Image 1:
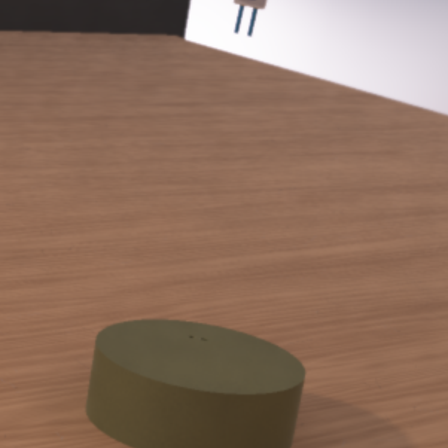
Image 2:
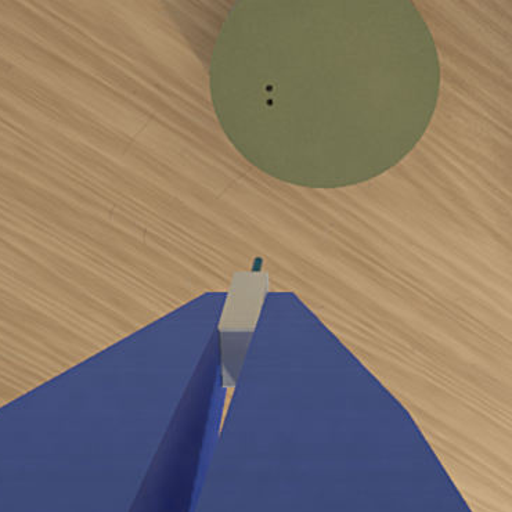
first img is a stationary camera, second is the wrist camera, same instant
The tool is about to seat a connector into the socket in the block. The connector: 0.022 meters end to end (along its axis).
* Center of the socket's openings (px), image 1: (197, 337)
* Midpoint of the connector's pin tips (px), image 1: (242, 35)
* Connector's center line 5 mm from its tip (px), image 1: (246, 15)
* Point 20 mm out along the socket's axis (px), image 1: (209, 268)
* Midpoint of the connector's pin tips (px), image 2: (258, 272)
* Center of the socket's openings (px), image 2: (269, 95)
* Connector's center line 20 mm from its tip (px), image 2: (240, 349)
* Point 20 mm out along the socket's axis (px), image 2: (265, 121)
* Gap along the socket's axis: 8.30 cm
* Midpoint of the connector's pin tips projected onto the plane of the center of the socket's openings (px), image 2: (276, 101)
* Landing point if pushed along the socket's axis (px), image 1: (191, 338)

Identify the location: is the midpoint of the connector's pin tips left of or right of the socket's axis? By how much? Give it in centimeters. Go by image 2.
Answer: Right, 0.18 cm

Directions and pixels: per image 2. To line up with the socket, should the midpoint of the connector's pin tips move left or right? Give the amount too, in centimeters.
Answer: Left, 0.18 cm

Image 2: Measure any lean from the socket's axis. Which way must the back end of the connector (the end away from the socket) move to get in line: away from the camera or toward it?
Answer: Away from the camera

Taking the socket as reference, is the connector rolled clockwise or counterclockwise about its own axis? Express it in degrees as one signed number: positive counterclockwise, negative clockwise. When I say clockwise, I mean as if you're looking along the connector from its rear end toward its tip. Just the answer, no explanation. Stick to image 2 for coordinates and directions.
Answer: -0.1

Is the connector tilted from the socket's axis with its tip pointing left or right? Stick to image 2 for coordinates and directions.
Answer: Right

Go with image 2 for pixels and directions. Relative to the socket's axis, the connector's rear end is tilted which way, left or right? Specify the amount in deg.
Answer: Left, 3.5 deg

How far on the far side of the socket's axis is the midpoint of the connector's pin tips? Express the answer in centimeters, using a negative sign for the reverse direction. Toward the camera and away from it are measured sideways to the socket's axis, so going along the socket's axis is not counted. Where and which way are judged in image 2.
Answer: 0.12
